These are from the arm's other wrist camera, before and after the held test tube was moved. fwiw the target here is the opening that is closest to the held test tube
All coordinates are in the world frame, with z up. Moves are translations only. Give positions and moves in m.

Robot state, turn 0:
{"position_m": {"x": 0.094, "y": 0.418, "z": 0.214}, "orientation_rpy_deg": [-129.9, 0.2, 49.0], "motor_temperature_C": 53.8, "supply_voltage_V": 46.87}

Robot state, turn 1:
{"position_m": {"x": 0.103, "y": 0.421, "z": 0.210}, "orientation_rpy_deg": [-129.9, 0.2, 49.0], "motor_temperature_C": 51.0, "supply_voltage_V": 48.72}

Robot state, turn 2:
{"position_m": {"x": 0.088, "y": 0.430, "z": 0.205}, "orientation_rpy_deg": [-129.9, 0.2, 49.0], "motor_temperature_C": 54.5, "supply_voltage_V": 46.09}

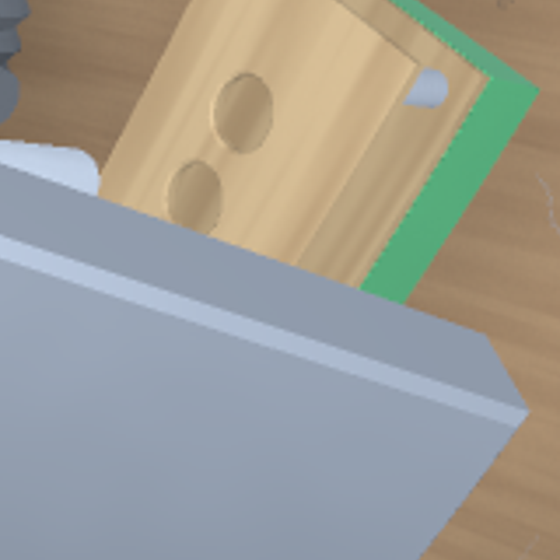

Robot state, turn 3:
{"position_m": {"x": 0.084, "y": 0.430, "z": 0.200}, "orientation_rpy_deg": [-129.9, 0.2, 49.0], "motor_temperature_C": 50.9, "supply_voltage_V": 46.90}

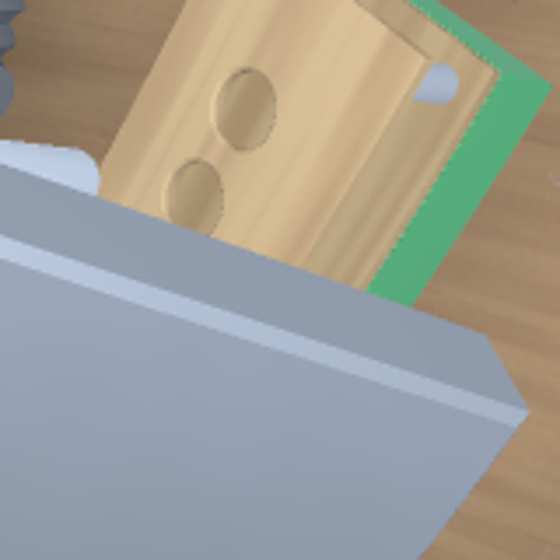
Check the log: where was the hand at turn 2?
{"x": 0.088, "y": 0.430, "z": 0.205}

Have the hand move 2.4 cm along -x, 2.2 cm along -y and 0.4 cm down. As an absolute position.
{"x": 0.060, "y": 0.408, "z": 0.196}
